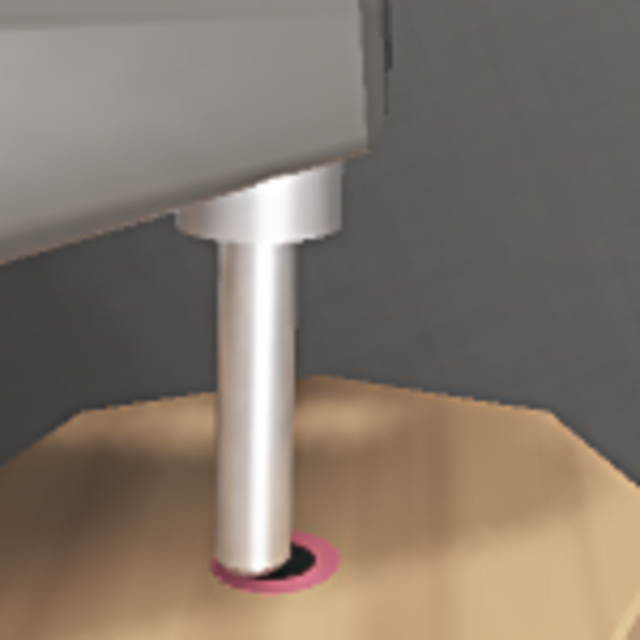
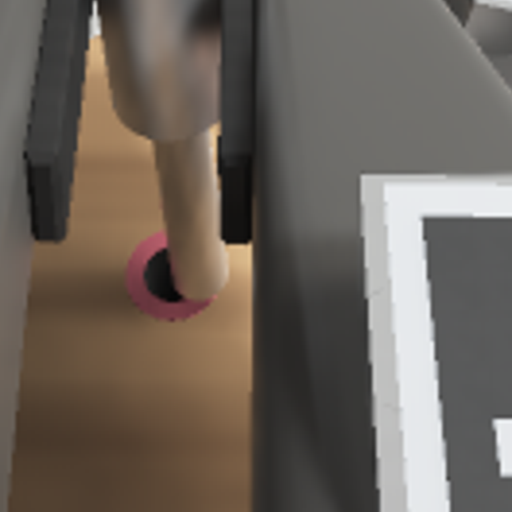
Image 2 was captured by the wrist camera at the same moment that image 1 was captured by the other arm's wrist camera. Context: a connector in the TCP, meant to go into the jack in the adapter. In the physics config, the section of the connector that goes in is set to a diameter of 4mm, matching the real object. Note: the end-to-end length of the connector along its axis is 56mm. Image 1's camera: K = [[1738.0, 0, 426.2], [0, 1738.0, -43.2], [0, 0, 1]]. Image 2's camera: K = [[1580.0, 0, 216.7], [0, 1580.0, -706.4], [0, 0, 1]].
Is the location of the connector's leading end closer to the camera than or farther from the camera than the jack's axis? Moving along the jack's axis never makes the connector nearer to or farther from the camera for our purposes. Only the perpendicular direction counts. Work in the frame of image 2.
Closer

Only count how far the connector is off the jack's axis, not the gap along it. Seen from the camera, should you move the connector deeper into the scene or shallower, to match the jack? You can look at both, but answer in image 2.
Deeper

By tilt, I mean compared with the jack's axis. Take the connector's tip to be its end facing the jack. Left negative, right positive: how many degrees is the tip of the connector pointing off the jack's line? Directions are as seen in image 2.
4.5°

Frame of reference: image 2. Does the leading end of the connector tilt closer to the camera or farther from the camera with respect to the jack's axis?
Closer

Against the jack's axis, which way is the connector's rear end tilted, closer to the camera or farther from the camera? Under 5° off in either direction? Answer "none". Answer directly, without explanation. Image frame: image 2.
none
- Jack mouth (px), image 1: [276, 561]
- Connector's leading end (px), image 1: [252, 564]
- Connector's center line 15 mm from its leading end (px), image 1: [257, 281]
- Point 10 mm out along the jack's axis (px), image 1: [273, 383]
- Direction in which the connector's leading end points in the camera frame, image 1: [-0.03, 1.00, 0.07]
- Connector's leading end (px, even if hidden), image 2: [201, 279]
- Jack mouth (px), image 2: [173, 274]
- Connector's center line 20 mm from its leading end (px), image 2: [170, 63]
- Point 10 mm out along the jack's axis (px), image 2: [169, 173]
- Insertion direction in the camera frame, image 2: [0.02, 0.93, 0.37]
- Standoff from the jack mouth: 0.9 mm
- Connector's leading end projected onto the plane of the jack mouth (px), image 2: [201, 288]
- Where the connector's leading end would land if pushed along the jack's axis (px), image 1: [252, 580]
